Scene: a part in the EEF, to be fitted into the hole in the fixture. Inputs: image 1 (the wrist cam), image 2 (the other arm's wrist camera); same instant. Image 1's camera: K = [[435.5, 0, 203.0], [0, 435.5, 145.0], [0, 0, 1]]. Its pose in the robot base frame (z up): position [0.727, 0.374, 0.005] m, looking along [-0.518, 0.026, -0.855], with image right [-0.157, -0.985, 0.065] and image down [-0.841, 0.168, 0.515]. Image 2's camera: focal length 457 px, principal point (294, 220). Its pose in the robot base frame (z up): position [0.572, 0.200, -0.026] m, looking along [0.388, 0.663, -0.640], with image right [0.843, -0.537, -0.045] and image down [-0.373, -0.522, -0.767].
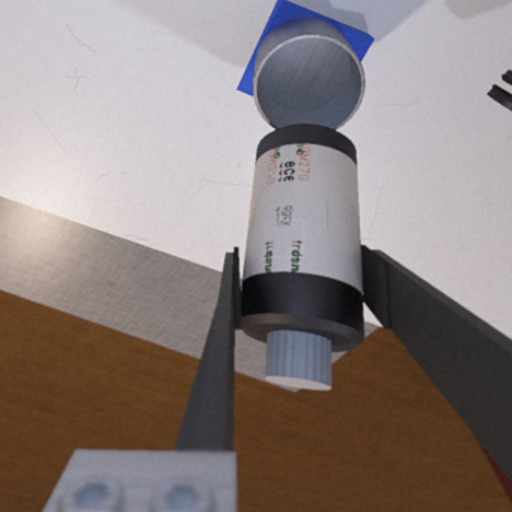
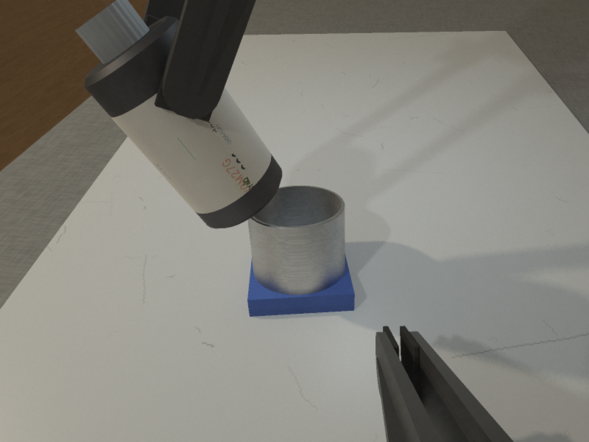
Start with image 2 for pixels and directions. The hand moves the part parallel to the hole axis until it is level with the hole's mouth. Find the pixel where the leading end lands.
(247, 216)

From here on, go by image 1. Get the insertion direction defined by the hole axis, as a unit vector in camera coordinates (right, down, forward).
[0.13, -0.44, 0.89]

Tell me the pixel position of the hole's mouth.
(308, 89)

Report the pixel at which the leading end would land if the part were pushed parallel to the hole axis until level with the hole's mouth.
(303, 140)

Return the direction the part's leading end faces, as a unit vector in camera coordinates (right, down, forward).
[0.16, -0.82, 0.56]

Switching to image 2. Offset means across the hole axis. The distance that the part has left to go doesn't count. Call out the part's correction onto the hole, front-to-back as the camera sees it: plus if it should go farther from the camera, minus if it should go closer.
+7.6 mm

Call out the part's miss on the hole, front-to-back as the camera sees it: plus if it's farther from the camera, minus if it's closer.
-7.6 mm

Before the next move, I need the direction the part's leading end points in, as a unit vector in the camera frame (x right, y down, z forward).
[0.50, 0.68, 0.53]

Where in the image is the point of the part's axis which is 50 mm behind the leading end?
(164, 95)

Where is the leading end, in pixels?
(245, 197)

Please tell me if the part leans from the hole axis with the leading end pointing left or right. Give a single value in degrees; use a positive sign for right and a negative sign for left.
28

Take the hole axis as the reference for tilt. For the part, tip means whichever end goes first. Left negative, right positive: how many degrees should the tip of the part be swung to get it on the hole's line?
-28°

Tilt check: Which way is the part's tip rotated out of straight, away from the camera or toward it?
The tip is rotated 7° away from the camera.

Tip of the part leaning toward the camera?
No

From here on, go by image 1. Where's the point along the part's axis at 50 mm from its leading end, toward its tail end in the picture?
(301, 276)

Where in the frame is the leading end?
(305, 150)

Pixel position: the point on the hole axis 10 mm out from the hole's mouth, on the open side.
(310, 98)

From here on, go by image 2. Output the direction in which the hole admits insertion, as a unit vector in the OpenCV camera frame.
[0.05, 0.88, 0.46]

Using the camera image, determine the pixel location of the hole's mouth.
(295, 204)

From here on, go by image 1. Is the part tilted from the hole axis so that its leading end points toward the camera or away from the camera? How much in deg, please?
Toward, 27°

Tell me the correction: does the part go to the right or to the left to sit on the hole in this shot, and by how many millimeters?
To the right, 5.5 millimeters

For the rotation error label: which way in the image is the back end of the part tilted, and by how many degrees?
Left, 10°
